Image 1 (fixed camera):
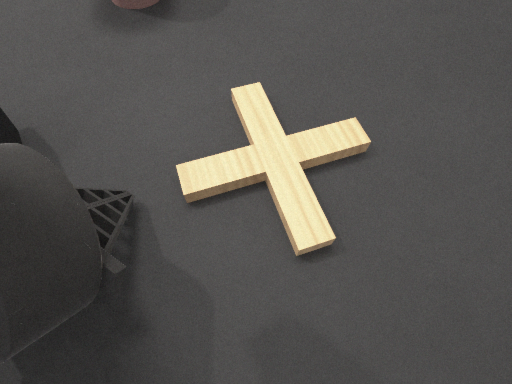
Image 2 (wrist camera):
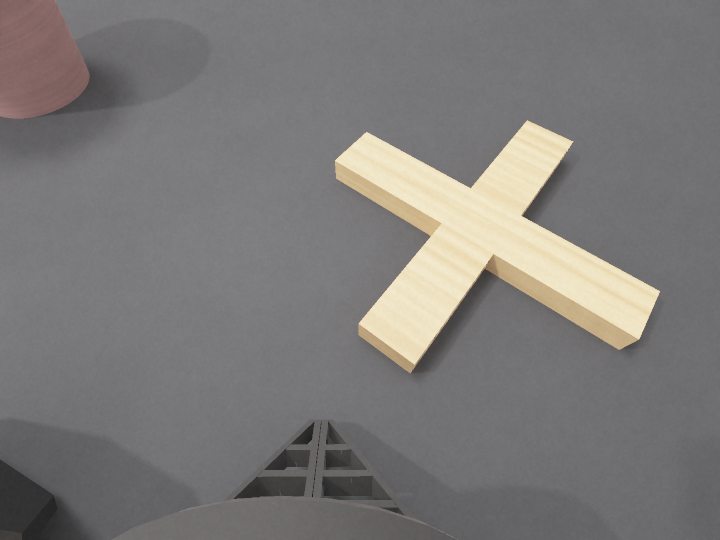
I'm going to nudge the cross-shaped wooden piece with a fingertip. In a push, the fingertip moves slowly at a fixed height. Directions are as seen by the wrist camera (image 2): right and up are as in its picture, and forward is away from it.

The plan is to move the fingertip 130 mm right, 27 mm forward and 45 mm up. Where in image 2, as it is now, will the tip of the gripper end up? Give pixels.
[685, 272]

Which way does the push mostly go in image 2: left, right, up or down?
right

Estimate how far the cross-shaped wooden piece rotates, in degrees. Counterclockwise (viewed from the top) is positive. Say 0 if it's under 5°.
23

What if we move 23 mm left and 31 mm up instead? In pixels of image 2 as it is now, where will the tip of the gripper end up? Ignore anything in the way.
[244, 322]
